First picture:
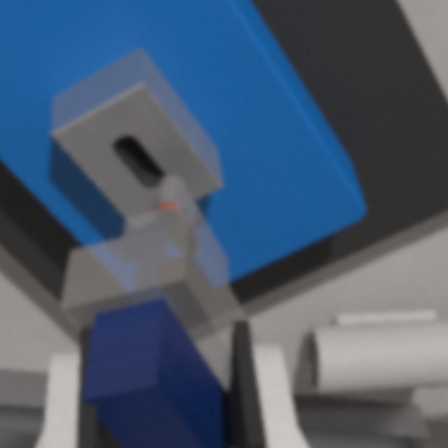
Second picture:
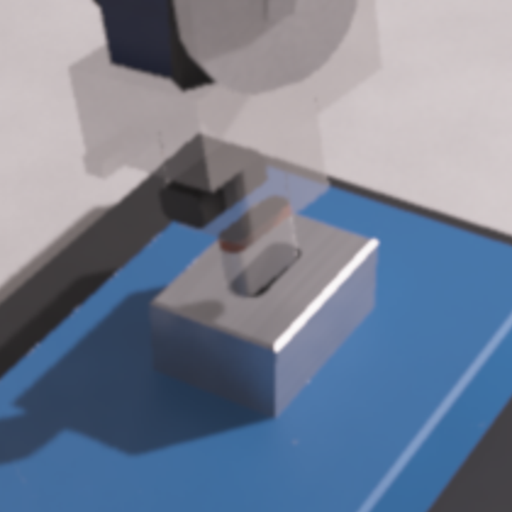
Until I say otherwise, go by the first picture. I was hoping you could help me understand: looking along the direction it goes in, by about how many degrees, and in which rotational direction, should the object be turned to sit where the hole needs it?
8° counterclockwise
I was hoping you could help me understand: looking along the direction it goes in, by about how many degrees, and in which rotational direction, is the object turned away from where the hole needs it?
8° clockwise
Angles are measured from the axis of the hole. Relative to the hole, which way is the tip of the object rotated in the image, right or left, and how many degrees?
Right, 7 degrees
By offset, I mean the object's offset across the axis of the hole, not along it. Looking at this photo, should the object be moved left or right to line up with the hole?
It should be moved left.
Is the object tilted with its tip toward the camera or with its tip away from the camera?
It's tilted 5° with its tip toward the camera.
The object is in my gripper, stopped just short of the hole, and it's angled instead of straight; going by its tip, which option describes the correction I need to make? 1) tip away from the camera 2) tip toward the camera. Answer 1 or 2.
1
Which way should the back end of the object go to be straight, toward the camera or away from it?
Toward the camera, by 5°.
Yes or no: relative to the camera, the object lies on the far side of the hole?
Yes
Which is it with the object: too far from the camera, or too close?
Too far from the camera, 4.0 mm.
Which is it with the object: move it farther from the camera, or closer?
Move it closer to the camera, 4.0 mm.
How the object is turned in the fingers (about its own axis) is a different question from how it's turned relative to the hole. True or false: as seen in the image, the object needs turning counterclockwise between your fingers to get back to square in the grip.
False
